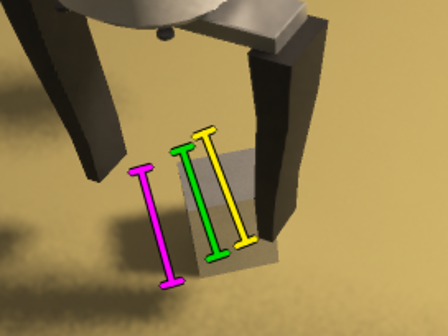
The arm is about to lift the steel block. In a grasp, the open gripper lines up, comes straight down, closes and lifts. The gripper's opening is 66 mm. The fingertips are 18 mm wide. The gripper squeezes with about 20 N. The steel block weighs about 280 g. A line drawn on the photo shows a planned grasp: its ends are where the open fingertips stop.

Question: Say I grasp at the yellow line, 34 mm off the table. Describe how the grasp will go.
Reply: It's held firmly, and lifts cleanly.
